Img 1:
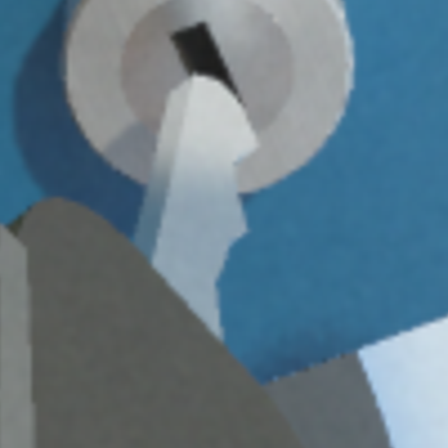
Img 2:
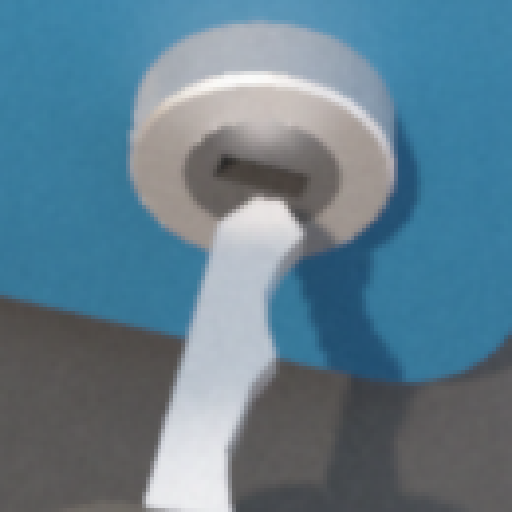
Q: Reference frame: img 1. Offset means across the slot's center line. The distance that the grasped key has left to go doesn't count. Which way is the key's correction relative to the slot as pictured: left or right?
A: Left

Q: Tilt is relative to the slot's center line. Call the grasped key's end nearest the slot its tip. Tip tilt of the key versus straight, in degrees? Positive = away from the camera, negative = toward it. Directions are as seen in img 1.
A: +6°

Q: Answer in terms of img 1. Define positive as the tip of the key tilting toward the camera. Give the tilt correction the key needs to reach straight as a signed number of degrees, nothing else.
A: 6

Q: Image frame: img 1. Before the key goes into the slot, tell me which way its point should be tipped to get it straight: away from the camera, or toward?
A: Toward

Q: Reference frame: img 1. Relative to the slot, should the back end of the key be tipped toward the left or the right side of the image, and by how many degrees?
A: Toward the right side, 7 degrees

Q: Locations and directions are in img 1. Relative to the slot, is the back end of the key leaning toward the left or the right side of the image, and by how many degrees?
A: Toward the left side, 7 degrees

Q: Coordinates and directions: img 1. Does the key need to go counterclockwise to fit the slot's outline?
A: No

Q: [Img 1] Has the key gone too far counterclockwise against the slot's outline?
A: Yes
